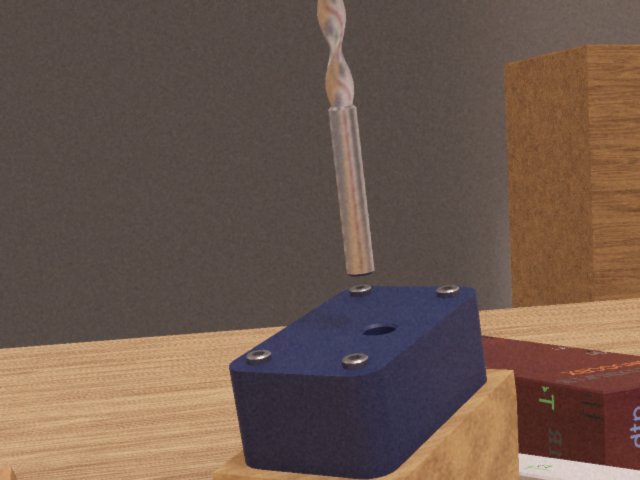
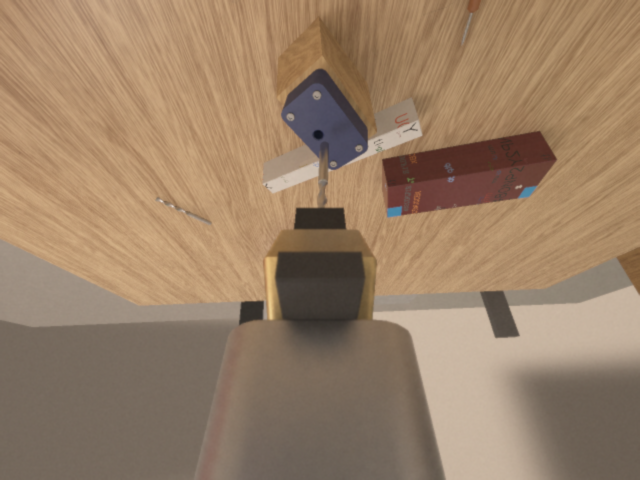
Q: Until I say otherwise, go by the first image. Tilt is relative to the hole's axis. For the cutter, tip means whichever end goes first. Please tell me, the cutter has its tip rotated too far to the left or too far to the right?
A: Too far to the left.

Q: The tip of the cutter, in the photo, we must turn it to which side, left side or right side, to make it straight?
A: right

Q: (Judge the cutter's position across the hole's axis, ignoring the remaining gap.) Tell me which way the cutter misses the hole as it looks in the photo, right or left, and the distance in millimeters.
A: Left, 1.9 millimeters

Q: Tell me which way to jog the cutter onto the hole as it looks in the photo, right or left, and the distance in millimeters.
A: Right, 1.9 millimeters

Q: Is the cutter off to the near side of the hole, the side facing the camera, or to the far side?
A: far

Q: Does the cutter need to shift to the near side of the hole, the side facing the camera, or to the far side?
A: near

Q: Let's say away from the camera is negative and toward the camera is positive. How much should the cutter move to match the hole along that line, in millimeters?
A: +4.3 mm

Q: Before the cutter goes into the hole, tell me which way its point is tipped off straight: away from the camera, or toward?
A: Toward

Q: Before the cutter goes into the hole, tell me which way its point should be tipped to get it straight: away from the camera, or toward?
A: Away
